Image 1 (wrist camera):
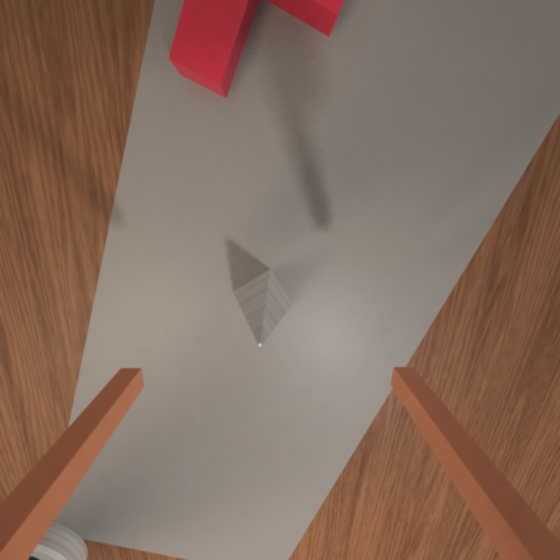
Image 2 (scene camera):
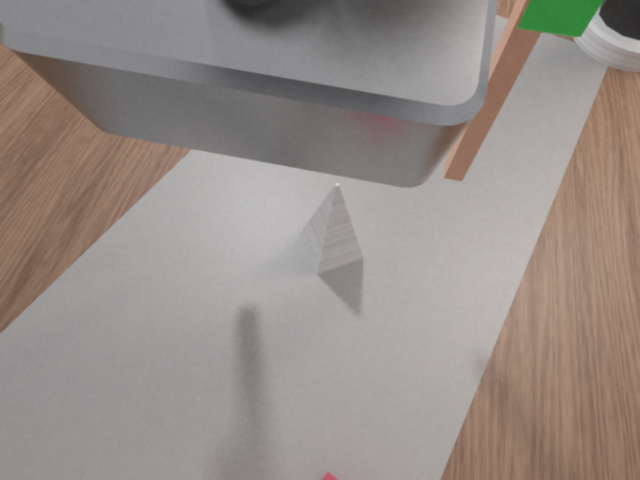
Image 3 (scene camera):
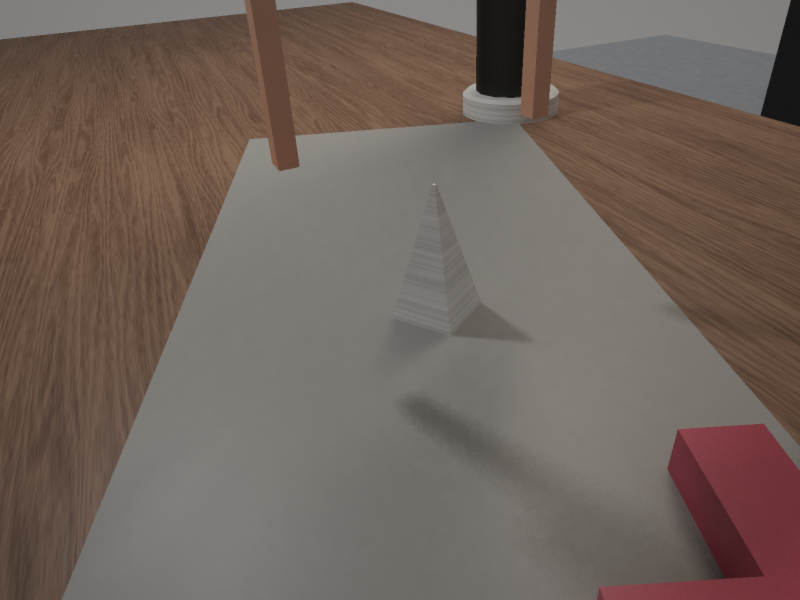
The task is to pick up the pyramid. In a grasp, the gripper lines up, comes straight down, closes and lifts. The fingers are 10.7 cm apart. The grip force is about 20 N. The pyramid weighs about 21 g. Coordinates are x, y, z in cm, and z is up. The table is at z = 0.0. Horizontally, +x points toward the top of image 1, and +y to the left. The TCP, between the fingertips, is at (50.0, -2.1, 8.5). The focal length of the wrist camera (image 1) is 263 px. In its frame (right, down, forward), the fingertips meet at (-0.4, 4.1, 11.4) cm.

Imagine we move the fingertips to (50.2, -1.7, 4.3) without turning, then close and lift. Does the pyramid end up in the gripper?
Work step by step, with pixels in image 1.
Open fingertips: (169, 325) and (353, 326)
Their height above the table: 4.3 cm
Way in: clear.
The fingers overlap it by 2.3 cm from their tips.
Width at the pads: 1.5 cm
Once gripped, the pads press on it about 20° from head-on.
Weight: about 21 g
Center of mass: (262, 307), 0.1 cm horizontally from the middle of where it's gripped
The pads can hold that.
Answer: Yes.

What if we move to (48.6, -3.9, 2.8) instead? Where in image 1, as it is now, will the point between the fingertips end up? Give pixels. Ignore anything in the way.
(297, 336)

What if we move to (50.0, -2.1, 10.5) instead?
(269, 410)

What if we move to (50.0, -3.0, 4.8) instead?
(284, 333)

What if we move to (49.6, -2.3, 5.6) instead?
(272, 346)
